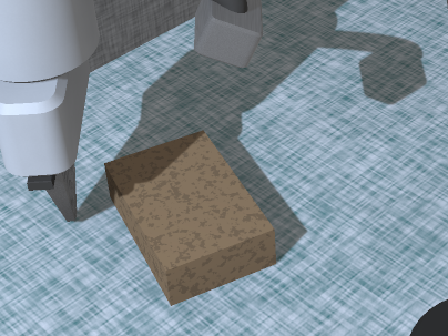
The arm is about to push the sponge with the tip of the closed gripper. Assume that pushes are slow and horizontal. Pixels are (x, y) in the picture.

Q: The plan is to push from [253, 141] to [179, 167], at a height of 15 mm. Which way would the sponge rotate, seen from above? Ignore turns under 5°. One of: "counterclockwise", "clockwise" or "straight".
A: counterclockwise
